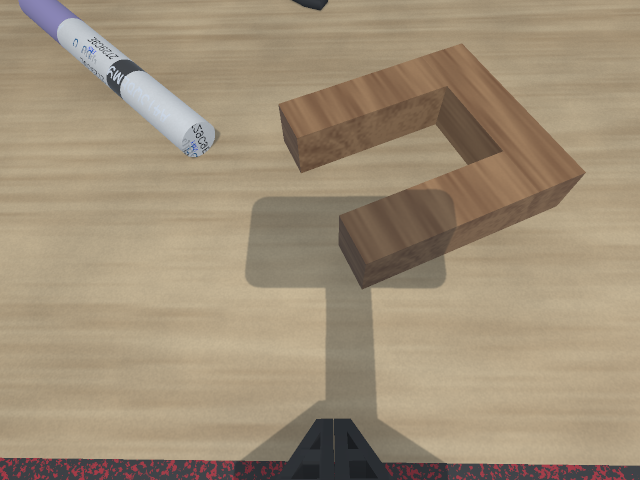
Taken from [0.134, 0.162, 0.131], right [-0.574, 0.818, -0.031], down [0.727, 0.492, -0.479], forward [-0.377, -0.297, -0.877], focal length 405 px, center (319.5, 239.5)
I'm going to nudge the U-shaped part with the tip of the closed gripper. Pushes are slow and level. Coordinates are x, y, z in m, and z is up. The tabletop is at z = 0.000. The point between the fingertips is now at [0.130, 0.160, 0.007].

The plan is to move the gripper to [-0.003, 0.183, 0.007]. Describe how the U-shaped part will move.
It slides, and turns counterclockwise by about 15° (seen from above).
